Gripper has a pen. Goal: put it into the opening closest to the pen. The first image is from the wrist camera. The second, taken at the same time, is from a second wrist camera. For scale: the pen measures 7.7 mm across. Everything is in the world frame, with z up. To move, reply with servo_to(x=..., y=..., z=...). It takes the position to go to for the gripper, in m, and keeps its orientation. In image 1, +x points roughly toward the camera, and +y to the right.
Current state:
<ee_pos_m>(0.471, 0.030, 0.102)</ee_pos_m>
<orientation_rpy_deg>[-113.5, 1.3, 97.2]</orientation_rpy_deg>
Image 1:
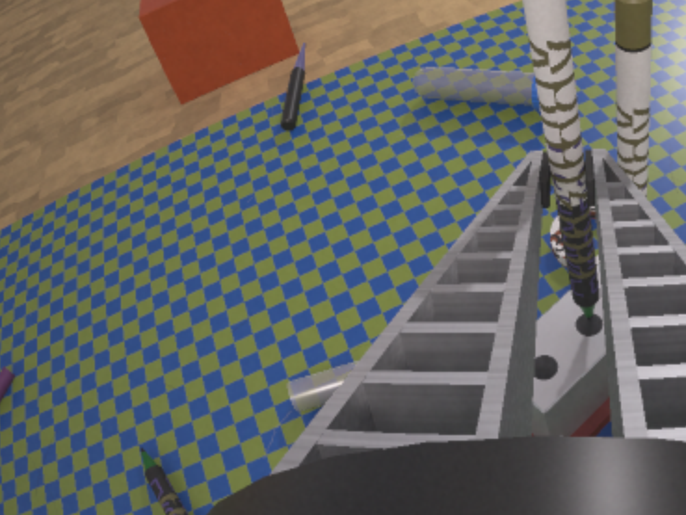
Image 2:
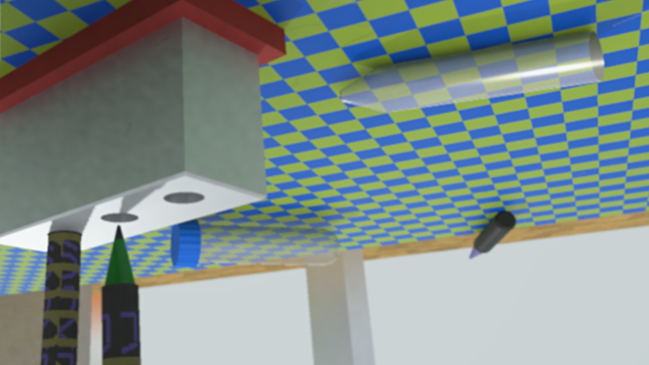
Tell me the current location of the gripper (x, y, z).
(0.471, 0.030, 0.102)
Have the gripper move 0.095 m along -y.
servo_to(x=0.471, y=-0.065, z=0.102)
